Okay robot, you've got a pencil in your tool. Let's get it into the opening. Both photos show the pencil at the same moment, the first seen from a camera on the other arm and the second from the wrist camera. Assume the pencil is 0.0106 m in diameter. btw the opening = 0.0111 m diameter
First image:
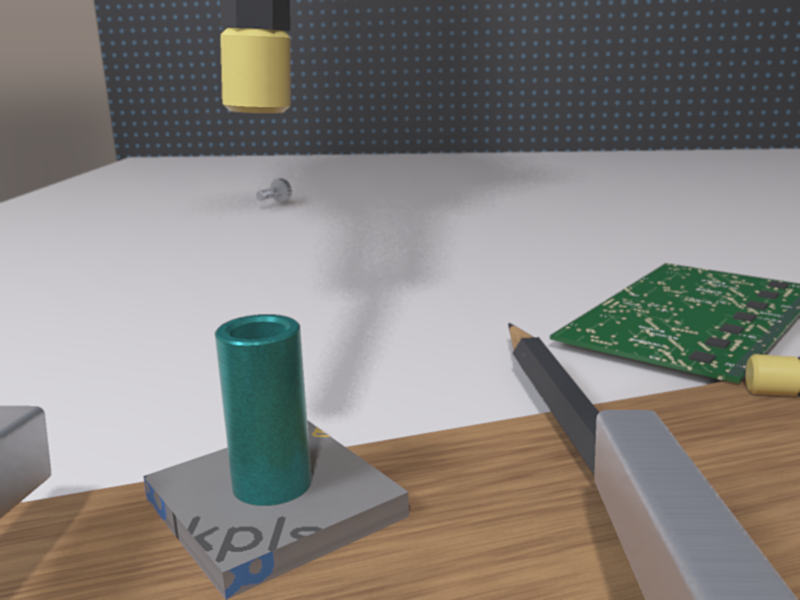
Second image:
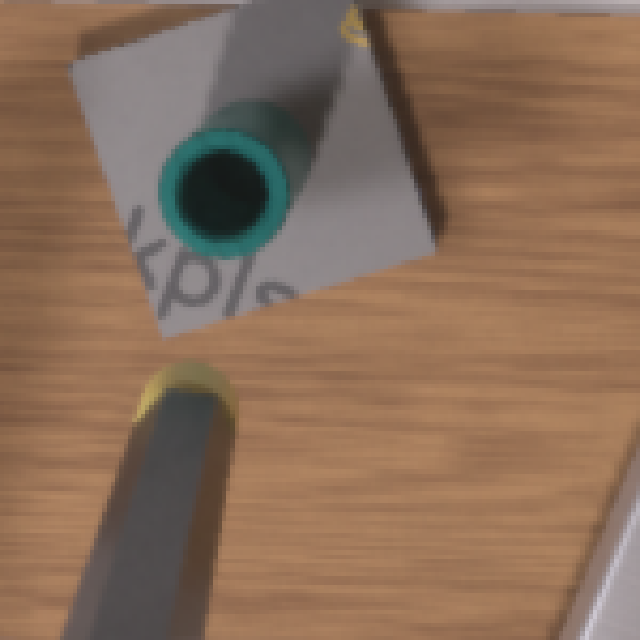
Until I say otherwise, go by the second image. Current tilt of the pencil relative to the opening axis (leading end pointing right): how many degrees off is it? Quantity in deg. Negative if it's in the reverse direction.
-4
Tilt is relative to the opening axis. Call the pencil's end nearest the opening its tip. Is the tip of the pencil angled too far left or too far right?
Too far left
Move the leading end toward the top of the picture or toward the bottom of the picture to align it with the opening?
up
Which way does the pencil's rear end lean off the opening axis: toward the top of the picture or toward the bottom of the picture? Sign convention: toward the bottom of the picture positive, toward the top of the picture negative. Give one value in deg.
0
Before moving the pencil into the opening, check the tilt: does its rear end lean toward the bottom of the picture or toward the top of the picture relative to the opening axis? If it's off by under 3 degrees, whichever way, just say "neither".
neither
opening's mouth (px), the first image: (257, 327)
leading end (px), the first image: (257, 110)
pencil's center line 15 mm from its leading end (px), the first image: (255, 11)
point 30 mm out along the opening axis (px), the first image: (243, 175)
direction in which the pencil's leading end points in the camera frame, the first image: [-0.04, 0.95, 0.30]
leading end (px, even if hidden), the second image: (191, 406)
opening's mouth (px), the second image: (223, 194)
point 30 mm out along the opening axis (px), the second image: (193, 231)
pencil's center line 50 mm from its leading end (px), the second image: (158, 538)
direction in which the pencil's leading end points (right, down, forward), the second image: [-0.01, -0.20, 0.98]
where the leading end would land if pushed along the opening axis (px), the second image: (233, 328)
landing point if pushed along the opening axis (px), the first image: (277, 358)
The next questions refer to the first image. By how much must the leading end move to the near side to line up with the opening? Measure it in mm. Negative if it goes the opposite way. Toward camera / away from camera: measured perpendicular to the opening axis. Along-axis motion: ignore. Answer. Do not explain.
-16.9
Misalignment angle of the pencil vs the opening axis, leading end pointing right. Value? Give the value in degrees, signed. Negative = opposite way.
-4
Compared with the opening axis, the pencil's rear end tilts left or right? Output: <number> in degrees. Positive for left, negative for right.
-4
